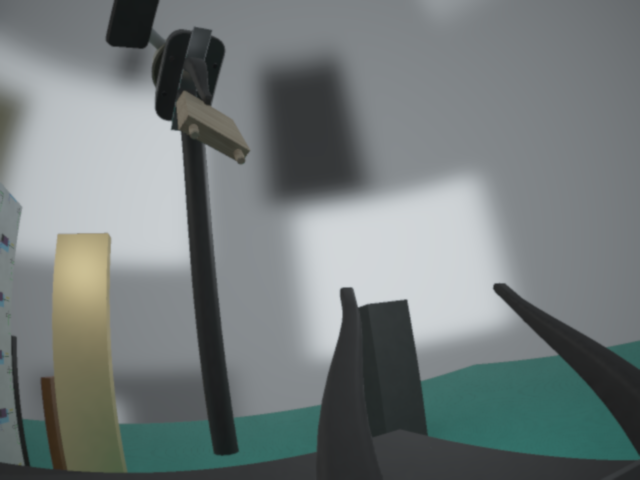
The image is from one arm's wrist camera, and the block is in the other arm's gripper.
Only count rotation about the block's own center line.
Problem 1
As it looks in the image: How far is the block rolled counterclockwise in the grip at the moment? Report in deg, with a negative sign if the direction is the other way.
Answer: -22
